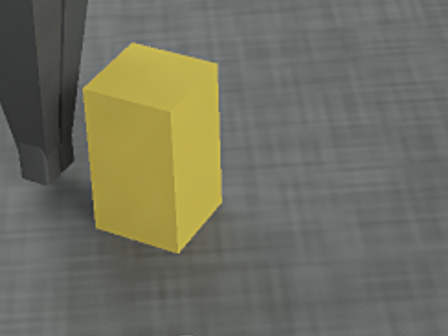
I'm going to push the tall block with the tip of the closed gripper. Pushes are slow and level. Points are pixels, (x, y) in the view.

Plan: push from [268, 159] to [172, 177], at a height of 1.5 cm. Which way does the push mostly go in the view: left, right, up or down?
left

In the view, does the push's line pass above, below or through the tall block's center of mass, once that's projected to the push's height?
Through it

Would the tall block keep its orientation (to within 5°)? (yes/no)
yes
